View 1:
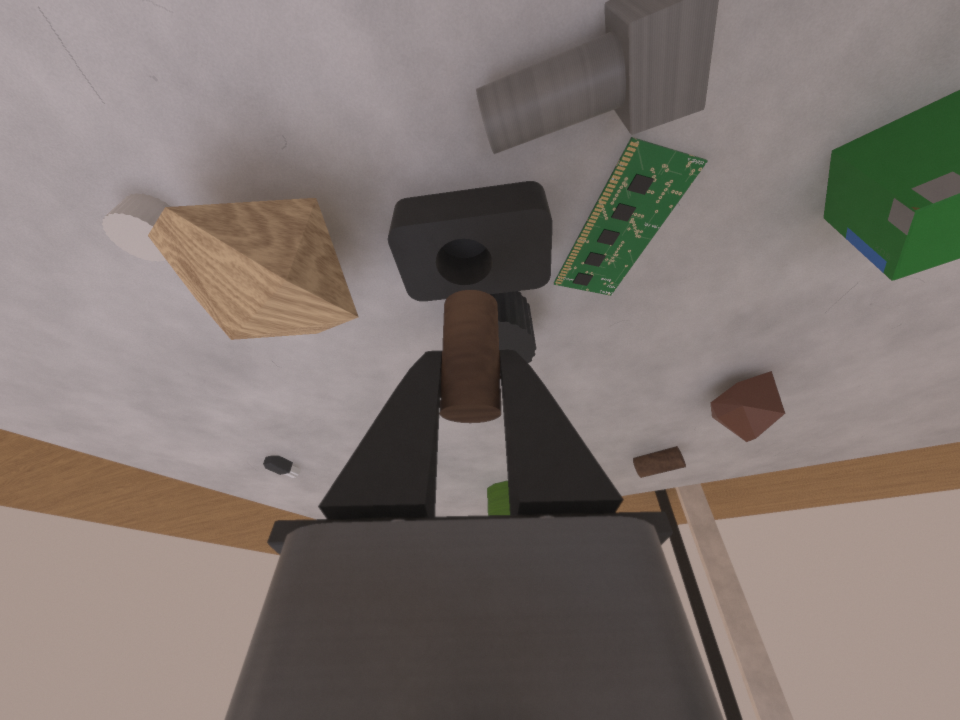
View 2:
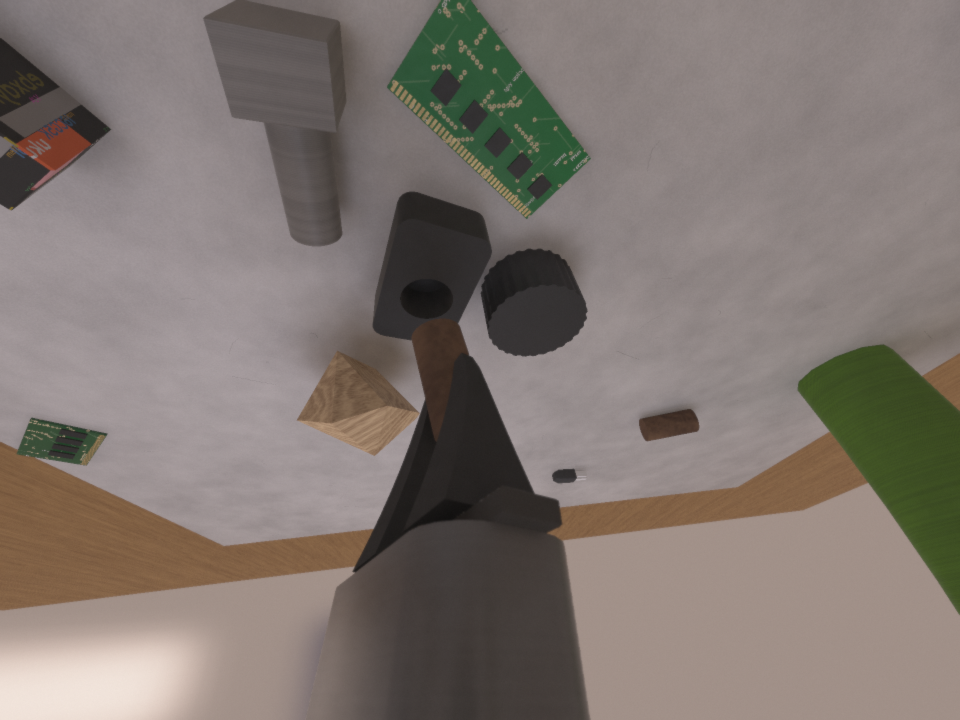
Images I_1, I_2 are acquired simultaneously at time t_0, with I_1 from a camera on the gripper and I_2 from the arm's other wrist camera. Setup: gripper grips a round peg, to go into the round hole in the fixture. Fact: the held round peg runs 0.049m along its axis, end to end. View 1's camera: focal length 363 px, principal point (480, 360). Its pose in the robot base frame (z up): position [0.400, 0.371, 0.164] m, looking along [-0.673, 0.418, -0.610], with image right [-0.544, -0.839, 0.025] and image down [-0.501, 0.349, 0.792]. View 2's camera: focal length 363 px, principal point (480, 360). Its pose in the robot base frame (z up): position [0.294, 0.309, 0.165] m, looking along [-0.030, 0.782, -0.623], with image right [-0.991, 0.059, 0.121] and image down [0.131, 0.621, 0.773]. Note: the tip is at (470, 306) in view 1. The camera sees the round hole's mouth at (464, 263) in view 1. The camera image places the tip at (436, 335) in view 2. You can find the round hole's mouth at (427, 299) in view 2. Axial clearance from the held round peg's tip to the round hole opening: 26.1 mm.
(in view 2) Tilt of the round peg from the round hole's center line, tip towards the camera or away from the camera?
towards

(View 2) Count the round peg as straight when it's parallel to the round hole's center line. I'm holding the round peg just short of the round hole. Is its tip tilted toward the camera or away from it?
Toward the camera.

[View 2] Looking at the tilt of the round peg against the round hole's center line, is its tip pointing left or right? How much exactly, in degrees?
10° left

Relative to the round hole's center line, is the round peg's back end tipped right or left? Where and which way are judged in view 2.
right

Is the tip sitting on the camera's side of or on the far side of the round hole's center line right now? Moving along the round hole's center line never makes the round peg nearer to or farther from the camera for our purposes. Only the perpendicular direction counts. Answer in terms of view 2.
camera's side

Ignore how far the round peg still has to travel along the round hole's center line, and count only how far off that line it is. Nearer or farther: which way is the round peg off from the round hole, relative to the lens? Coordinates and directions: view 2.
Nearer

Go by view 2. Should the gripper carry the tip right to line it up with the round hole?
no
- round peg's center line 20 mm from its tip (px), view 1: (470, 346)
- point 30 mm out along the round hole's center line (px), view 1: (464, 308)
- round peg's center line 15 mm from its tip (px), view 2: (444, 361)
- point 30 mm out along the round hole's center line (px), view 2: (428, 343)
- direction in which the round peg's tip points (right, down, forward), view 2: [-0.28, -0.81, 0.52]
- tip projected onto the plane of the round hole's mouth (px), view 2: (434, 297)
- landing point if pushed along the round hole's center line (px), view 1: (470, 267)
